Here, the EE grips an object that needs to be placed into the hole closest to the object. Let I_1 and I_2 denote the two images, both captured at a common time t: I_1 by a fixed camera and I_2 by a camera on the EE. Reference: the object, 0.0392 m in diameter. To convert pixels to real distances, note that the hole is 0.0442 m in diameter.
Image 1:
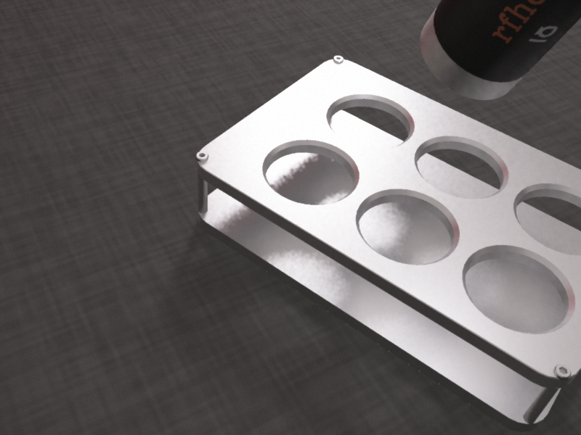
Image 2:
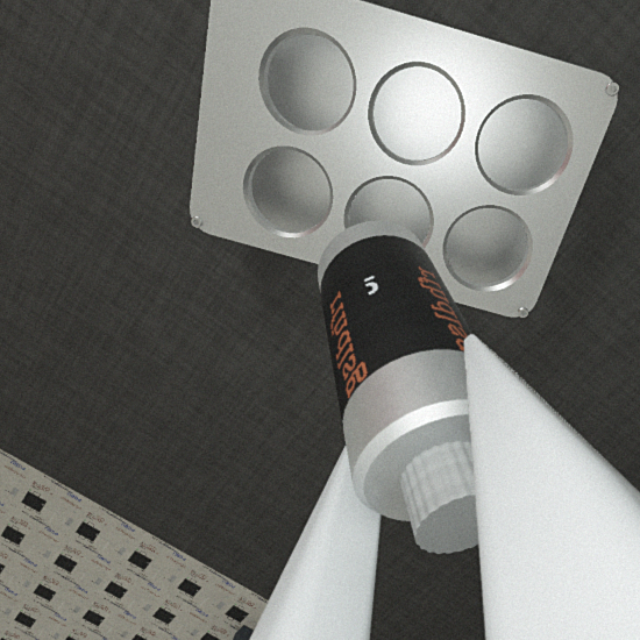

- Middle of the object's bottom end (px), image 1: (466, 58)
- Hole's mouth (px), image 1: (407, 224)
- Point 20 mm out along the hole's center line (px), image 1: (416, 193)
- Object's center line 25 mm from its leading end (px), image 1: (503, 12)
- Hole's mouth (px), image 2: (388, 221)
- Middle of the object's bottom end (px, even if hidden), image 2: (372, 268)
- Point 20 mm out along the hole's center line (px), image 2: (384, 230)
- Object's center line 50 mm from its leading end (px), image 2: (405, 361)
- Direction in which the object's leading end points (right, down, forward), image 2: [-0.24, -0.55, 0.80]
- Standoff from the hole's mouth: 88.0 mm
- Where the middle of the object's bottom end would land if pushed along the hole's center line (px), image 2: (393, 215)
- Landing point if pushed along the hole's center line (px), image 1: (414, 222)
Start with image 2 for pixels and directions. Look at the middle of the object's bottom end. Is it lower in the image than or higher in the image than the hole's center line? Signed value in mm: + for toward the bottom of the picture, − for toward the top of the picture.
-3.1
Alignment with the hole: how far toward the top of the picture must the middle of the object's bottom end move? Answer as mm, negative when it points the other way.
-3.1
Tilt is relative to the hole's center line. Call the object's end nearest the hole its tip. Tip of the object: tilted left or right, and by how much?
Left by 17°
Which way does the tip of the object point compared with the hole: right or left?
Left
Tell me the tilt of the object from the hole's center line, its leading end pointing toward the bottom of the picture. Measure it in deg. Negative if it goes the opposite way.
-13
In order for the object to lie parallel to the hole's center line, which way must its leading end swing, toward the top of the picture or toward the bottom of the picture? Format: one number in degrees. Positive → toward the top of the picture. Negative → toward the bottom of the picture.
-13
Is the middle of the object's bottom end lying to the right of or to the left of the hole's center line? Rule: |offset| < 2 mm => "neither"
Right
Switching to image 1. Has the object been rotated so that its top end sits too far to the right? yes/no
yes
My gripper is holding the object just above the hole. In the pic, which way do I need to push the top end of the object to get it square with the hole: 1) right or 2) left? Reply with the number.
2
